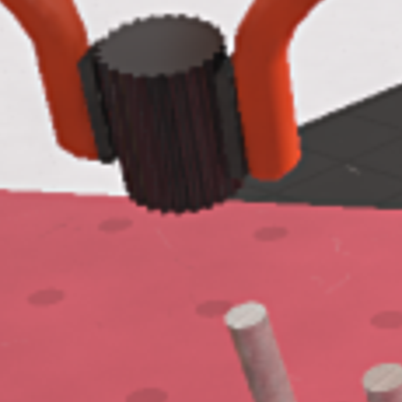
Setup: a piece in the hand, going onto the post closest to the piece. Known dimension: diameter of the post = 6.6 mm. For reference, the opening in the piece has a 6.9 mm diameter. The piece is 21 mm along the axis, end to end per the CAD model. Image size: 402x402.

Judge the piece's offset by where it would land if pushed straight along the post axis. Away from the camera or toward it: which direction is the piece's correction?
Away from the camera.
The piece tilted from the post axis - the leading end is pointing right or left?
Left
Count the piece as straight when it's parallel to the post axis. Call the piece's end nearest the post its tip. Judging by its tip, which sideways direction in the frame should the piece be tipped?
Right
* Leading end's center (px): (185, 180)
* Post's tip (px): (245, 315)
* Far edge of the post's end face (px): (241, 304)
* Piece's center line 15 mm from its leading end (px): (168, 87)
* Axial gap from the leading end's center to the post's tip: 26.9 mm
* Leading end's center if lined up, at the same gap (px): (195, 167)
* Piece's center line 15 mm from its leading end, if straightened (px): (153, 87)
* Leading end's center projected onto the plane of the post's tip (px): (236, 329)
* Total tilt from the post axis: 9°
